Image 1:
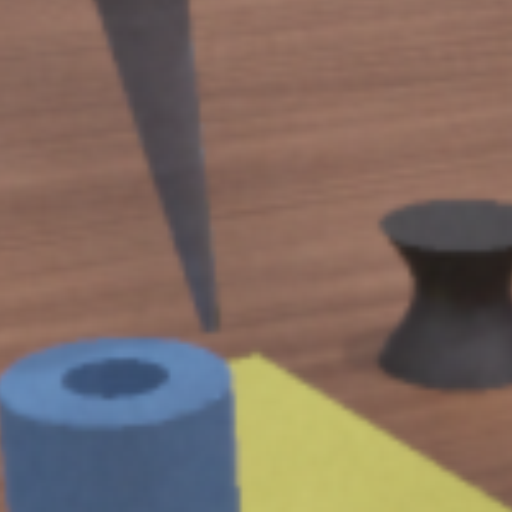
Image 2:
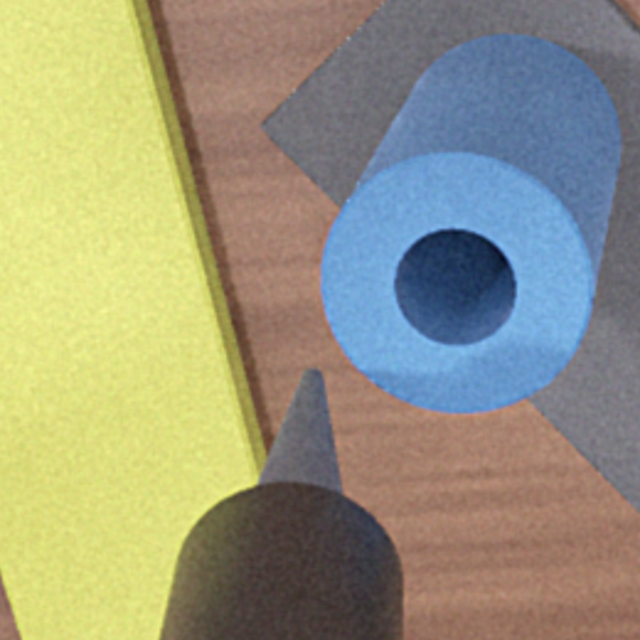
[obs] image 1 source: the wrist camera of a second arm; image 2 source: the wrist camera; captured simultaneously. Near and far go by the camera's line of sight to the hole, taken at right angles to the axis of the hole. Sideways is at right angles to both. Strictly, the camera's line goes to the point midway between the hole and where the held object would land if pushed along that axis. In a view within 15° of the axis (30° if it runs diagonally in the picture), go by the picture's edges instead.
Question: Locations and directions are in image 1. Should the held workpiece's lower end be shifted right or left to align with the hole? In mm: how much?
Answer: Left, 11 mm

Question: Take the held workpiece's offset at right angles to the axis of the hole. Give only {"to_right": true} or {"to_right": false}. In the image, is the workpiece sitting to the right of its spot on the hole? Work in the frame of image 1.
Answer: {"to_right": true}

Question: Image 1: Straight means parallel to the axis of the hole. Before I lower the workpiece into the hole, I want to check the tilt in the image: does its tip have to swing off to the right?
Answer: No

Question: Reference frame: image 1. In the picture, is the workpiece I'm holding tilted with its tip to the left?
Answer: No

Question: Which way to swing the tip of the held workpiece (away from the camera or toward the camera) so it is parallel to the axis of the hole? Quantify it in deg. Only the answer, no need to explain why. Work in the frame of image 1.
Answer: Toward, 1°

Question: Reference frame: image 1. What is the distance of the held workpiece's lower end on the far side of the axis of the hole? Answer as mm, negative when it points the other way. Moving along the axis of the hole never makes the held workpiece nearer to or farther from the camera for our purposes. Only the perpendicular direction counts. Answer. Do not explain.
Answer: 12
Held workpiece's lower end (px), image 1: [211, 330]
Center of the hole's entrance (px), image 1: [115, 378]
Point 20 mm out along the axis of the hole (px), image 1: [101, 201]
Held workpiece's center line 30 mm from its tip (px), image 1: [158, 76]
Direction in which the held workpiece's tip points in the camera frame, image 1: [0.10, 0.88, 0.47]
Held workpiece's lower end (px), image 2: [312, 378]
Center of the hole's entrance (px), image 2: [455, 287]
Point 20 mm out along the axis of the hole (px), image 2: [426, 364]
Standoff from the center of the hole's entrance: 0 mm
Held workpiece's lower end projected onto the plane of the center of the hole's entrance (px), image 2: [313, 376]
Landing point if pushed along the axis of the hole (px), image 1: [212, 332]
